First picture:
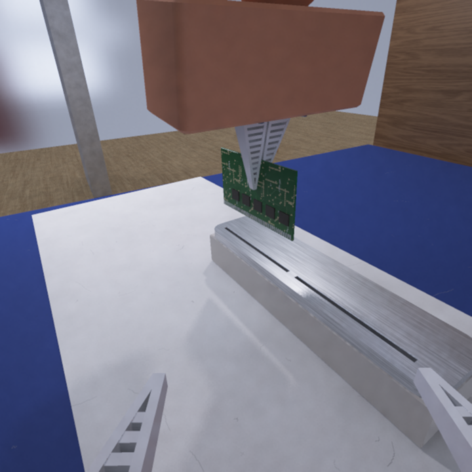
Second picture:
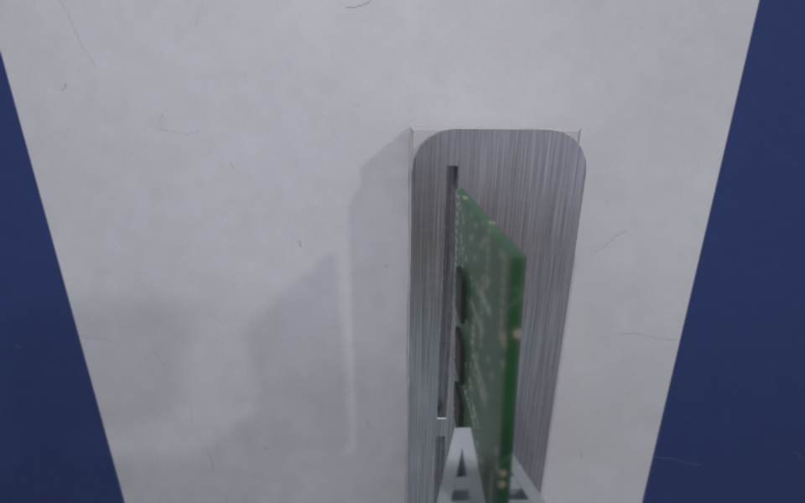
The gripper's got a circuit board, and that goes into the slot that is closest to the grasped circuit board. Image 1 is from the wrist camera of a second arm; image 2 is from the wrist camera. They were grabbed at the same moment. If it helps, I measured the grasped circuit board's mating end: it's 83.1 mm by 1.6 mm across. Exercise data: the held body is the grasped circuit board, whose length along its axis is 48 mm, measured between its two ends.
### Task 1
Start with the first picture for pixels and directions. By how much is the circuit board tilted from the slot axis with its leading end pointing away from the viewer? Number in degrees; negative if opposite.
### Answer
0
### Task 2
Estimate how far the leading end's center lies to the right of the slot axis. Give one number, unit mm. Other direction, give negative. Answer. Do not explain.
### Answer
1
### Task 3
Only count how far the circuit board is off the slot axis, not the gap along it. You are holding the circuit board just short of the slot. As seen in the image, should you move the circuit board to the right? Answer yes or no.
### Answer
No
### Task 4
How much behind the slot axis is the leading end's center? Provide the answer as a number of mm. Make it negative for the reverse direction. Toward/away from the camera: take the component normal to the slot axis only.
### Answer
-1
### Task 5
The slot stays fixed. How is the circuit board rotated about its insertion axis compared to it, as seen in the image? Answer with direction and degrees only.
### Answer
counterclockwise 2 degrees
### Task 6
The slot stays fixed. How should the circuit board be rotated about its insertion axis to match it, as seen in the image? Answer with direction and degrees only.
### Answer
clockwise 2 degrees
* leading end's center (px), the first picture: (254, 220)
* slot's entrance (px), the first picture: (253, 246)
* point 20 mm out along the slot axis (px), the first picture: (253, 224)
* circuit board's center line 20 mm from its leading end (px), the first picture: (254, 195)
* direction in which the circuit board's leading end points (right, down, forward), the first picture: [0.04, 0.88, 0.46]
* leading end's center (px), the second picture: (456, 353)
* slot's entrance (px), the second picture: (446, 305)
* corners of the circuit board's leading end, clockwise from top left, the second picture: (455, 197), (462, 197), (457, 476), (451, 476)
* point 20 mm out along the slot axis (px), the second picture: (454, 338)
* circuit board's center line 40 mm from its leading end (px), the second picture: (488, 492)
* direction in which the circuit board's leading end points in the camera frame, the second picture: [0.00, -0.30, 0.95]
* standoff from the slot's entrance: 24 mm
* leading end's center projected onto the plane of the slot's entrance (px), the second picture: (446, 310)
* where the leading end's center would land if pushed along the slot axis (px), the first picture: (254, 247)
